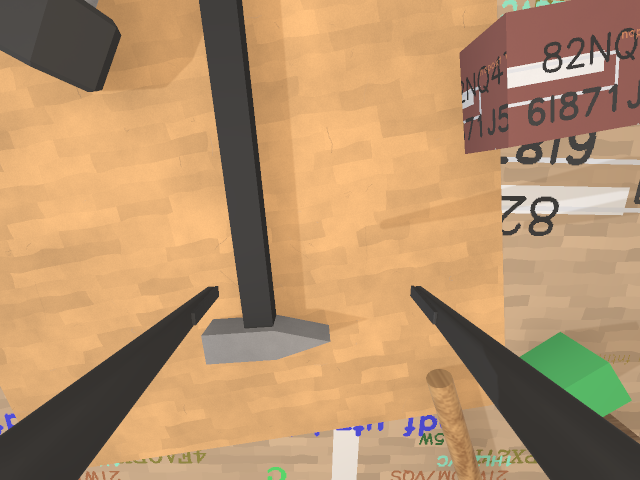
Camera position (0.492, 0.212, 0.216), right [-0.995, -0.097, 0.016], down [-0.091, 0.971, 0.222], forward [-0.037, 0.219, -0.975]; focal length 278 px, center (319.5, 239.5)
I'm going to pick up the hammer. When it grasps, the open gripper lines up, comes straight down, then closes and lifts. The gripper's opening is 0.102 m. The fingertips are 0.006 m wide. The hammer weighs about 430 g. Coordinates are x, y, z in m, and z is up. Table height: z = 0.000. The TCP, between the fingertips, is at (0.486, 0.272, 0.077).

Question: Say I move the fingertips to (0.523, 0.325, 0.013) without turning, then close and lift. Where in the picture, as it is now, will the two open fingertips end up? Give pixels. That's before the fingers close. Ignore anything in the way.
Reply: (198, 318) and (327, 317)

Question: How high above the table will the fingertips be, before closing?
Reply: 0.013 m

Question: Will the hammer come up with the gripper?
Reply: Yes.
